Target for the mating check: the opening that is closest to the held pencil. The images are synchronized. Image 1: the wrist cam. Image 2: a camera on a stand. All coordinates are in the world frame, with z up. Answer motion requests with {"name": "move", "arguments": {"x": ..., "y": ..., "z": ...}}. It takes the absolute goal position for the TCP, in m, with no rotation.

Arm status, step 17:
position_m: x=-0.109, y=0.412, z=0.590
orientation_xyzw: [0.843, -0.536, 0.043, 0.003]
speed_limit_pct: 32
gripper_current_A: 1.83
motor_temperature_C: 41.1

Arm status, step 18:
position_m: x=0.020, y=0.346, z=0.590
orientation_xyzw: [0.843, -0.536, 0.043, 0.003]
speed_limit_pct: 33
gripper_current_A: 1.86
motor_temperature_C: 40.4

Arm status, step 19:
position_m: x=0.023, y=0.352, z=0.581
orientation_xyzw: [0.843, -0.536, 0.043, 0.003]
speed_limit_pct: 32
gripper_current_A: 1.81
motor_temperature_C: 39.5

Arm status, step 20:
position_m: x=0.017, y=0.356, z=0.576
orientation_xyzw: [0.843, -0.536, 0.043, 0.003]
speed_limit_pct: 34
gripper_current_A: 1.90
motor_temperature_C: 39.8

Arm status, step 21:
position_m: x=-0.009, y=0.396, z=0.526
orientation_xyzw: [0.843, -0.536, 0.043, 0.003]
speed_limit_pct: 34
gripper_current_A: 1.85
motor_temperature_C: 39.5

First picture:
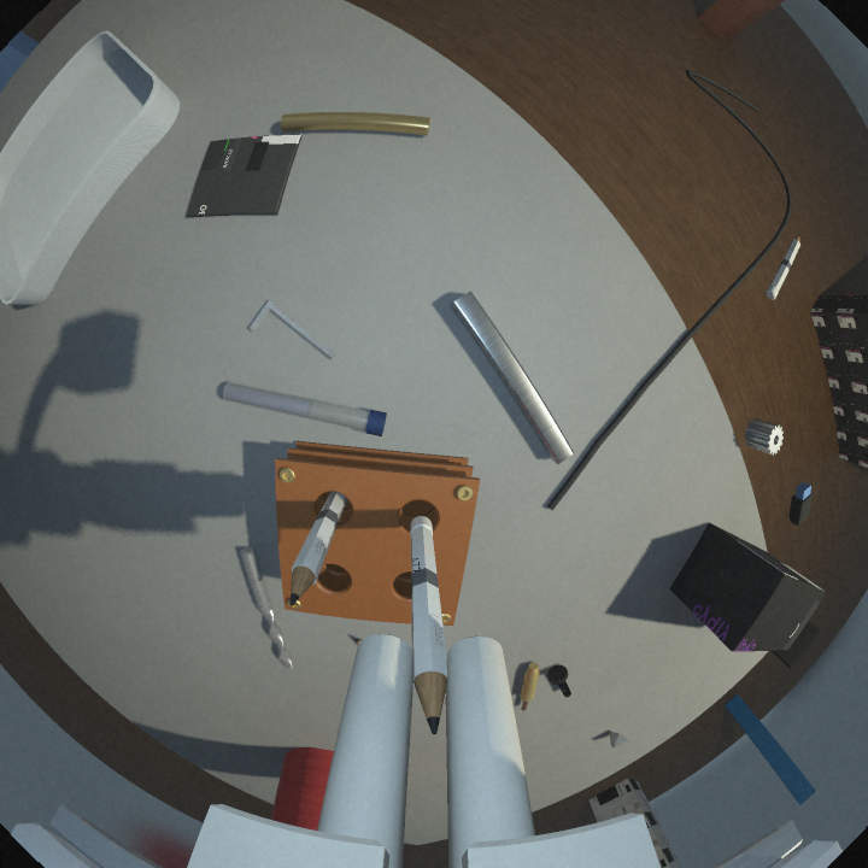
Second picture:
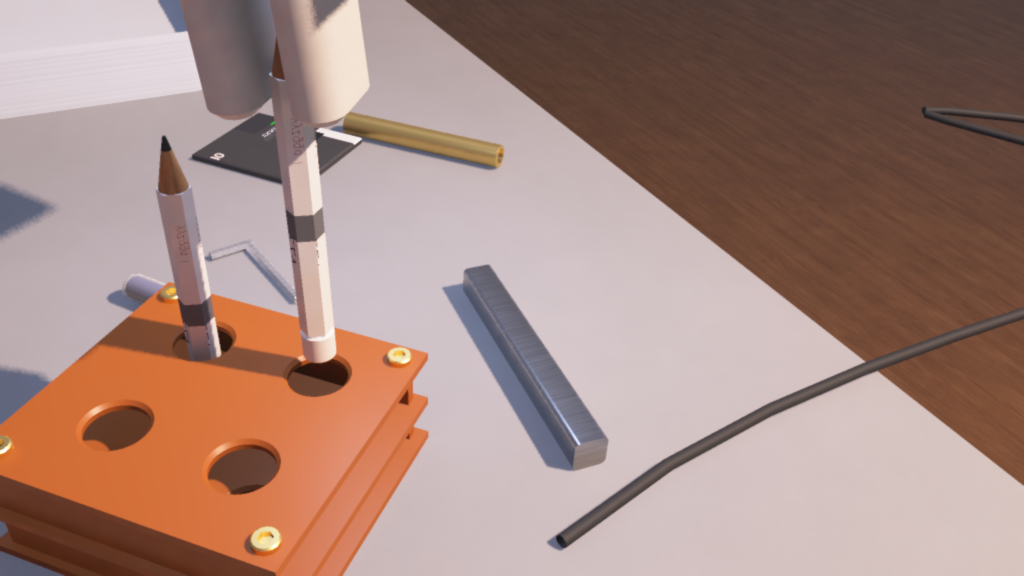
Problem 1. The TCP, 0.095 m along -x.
{"name": "move", "arguments": {"x": -0.104, "y": 0.396, "z": 0.526}}
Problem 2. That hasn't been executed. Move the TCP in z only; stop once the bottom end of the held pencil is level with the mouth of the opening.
{"name": "move", "arguments": {"x": -0.009, "y": 0.396, "z": 0.520}}
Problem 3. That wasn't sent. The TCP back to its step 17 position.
{"name": "move", "arguments": {"x": -0.109, "y": 0.412, "z": 0.590}}
